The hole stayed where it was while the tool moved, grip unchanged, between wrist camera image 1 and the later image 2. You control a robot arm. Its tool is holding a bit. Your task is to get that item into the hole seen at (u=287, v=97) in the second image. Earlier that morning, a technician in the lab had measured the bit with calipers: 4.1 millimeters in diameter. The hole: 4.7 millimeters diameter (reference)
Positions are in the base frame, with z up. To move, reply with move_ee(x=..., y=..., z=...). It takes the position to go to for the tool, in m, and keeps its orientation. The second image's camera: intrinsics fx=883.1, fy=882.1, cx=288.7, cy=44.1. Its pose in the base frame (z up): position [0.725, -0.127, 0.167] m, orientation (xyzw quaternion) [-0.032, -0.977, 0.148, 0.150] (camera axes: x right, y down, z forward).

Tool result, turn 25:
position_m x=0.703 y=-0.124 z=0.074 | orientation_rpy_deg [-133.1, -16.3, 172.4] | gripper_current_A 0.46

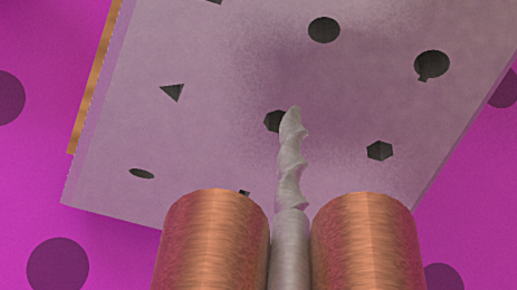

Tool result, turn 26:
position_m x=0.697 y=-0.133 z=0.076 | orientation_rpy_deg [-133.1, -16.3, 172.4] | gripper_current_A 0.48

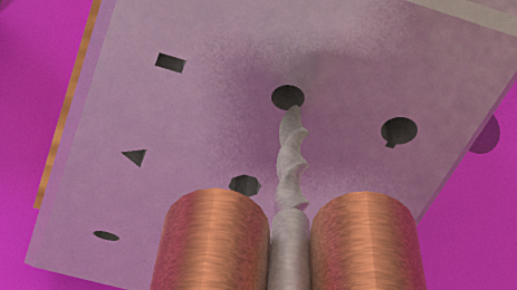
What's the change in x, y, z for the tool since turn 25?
x=-0.006 y=-0.009 z=0.002
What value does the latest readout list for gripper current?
0.48 A
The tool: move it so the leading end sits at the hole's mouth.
move_ee(x=0.698, y=-0.136, z=0.078)
